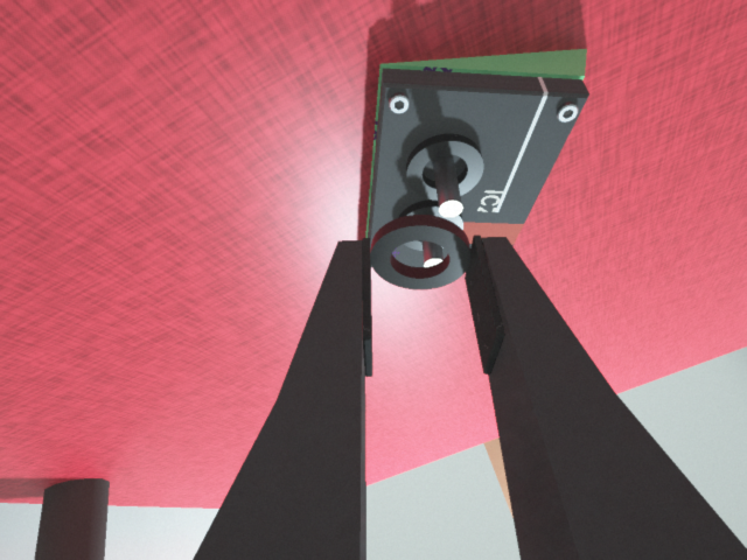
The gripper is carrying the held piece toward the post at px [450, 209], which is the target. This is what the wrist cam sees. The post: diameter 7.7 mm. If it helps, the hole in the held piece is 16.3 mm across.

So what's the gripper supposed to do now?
Tilt the held piece's back end 4° right and 3° away from the camera, pivoting on its leading end. Move the held piece 10.8 mm right and 13.7 mm away from the camera. Then guide it straight on.
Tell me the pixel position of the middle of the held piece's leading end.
[419, 248]
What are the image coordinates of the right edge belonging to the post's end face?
[462, 207]
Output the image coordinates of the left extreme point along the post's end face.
[439, 211]
